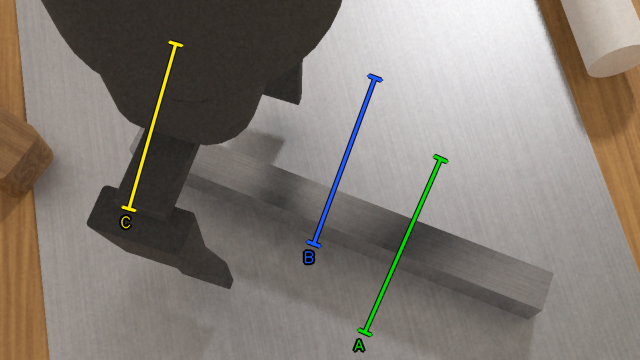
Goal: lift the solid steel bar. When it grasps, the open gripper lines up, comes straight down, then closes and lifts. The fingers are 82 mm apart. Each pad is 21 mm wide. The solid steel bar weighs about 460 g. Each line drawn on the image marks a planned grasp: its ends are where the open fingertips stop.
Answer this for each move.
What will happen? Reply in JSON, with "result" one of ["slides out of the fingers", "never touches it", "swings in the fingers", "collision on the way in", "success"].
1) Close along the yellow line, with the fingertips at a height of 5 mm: {"result": "swings in the fingers"}
